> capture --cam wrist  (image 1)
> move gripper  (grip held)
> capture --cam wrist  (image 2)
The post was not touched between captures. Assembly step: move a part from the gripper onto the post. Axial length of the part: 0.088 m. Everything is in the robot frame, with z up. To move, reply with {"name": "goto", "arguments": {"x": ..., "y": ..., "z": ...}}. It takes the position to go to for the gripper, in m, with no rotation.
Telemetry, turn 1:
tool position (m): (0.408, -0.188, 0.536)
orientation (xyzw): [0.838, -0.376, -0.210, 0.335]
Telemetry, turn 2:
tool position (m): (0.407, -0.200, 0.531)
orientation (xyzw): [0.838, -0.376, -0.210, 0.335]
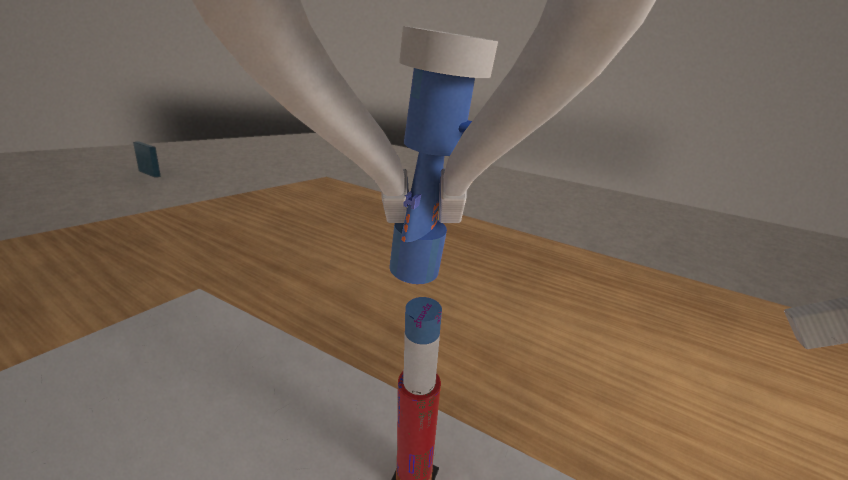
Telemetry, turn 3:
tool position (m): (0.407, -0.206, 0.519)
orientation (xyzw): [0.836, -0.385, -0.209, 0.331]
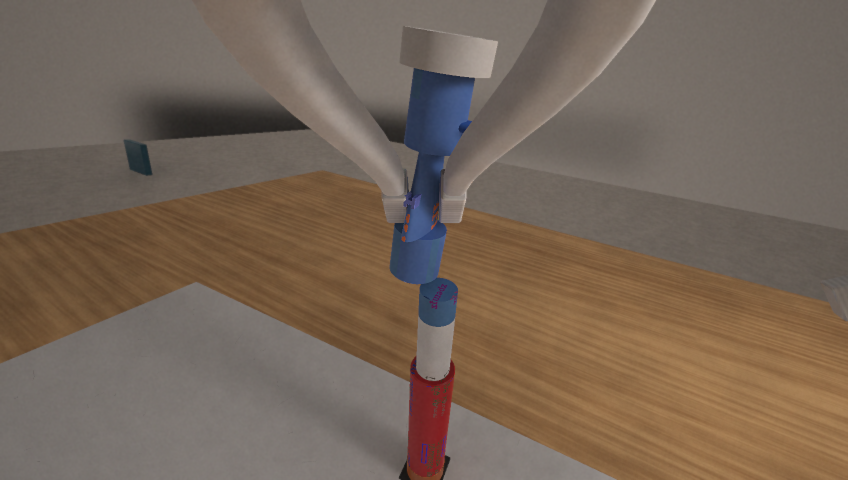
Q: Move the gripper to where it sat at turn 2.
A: {"name": "goto", "arguments": {"x": 0.407, "y": -0.200, "z": 0.531}}

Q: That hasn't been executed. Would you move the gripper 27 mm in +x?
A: {"name": "goto", "arguments": {"x": 0.434, "y": -0.206, "z": 0.519}}

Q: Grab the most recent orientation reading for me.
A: [0.836, -0.385, -0.209, 0.331]
